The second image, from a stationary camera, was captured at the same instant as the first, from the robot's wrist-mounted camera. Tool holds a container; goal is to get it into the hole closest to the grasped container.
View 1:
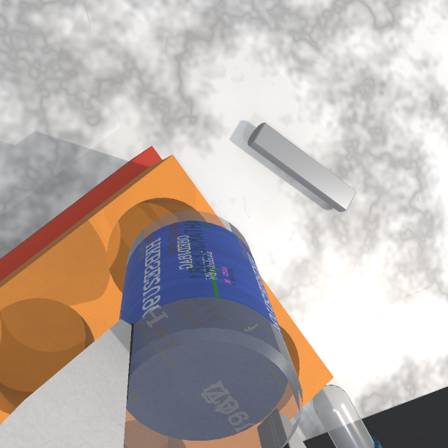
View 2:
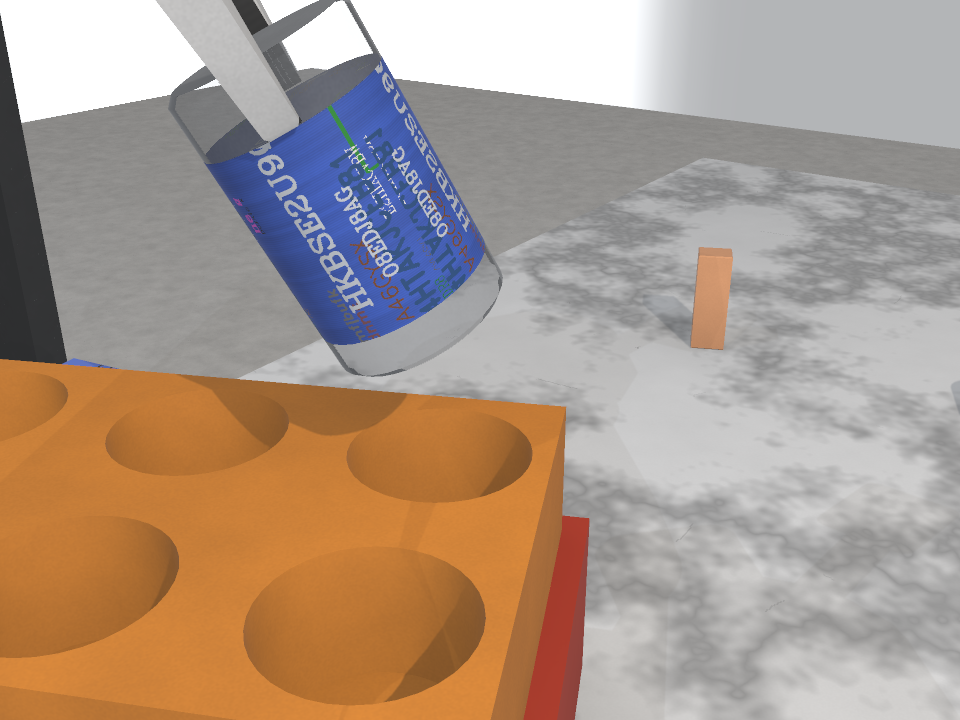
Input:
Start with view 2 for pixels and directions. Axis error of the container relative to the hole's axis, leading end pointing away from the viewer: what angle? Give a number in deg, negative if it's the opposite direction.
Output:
4

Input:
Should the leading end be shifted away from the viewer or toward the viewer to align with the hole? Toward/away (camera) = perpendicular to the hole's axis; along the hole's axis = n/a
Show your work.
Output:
View 2: leading end at [424, 322], hole at [439, 451]
View 1: leading end at [189, 267], hole at [163, 254]
Let g be the gap along the axis, d the offset away from view 2's camera, and s the offset to the right in view 2
s ≈ -3.1 mm
In view 2 it looks 32.0 mm out along the axis: 0.86 g + 0.5 d = 32.0
In view 1 it looks 10.1 mm out along the axis: 0.27 g - 0.83 d + 0.48 s = 10.1
Solving: g = 38.1 mm, d = -1.6 mm
=> Away
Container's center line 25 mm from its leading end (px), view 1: [193, 302]
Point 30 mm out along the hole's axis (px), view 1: [184, 256]
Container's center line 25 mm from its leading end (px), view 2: [373, 239]
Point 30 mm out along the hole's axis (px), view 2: [437, 348]
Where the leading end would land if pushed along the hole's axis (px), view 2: [428, 455]
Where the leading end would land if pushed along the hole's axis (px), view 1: [161, 262]

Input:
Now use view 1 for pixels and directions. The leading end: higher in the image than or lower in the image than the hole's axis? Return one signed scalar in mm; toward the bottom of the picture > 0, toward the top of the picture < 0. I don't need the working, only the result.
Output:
3.5

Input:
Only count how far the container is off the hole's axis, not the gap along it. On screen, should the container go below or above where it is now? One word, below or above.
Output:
above

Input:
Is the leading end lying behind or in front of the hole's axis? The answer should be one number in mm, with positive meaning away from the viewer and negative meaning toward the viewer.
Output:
0.0
